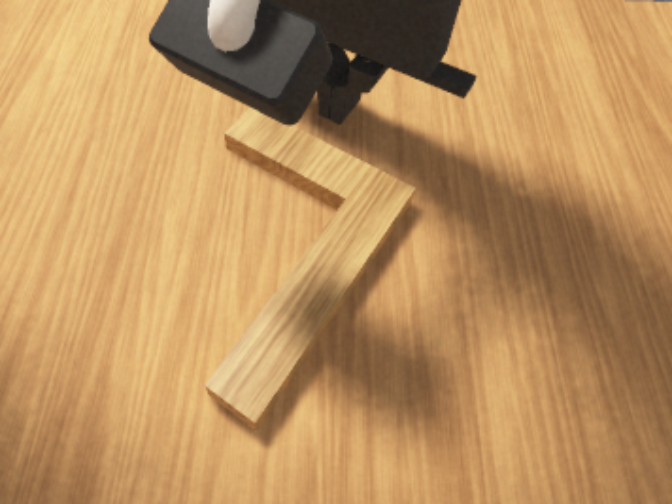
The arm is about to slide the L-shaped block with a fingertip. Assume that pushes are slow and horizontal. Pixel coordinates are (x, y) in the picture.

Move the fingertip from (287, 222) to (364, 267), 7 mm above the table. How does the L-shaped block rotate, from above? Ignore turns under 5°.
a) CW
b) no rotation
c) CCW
b
